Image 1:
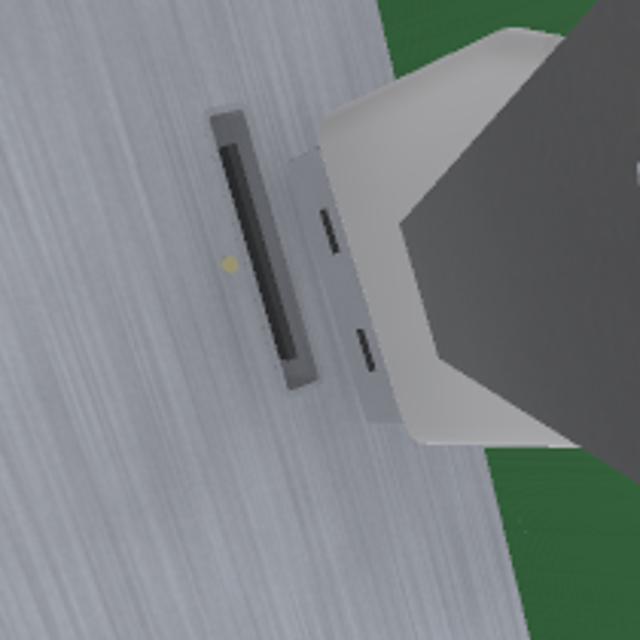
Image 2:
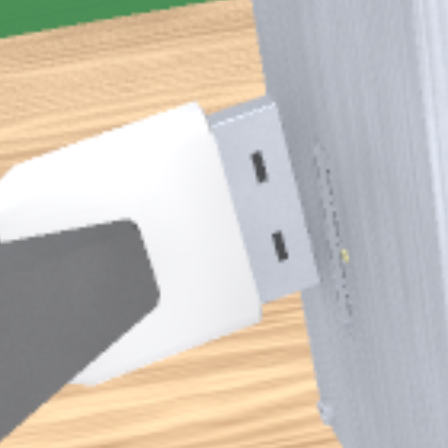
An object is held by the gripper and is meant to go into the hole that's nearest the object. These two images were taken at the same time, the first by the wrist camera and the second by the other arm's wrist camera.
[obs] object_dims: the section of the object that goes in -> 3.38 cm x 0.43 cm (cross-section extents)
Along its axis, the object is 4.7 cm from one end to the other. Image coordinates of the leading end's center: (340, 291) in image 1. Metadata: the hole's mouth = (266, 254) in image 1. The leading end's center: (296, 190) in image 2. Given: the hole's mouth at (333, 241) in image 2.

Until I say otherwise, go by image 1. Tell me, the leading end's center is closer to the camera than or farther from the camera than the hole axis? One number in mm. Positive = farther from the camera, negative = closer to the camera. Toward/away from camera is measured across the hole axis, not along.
8.3

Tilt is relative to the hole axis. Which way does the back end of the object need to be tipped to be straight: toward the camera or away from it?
The back end needs to be tipped toward the camera.

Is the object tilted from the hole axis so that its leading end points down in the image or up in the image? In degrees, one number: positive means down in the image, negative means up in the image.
4

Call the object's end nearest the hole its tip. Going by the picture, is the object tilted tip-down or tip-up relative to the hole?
tip-down

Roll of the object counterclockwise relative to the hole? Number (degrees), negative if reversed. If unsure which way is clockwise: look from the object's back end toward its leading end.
0

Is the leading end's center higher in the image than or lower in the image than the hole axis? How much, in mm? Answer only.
lower, 5.3 mm

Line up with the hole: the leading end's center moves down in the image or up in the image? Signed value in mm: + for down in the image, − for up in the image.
-5.3
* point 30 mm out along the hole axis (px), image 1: (402, 237)
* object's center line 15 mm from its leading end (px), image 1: (408, 277)
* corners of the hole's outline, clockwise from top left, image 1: (208, 116), (243, 109), (319, 379), (288, 391)
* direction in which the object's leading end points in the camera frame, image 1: [-0.61, 0.00, 0.79]
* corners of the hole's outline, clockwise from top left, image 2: (313, 140), (324, 151), (353, 336), (342, 322)
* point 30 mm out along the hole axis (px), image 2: (154, 300)
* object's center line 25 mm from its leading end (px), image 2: (148, 244)
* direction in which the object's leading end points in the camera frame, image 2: [0.89, -0.35, 0.28]
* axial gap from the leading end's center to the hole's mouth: 2.7 mm
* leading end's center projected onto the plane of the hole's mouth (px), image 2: (311, 185)
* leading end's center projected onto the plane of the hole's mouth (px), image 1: (329, 291)

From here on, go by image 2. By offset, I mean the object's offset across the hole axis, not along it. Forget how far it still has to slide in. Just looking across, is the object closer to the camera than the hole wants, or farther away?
farther away

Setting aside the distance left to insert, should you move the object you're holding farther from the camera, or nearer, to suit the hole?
Nearer
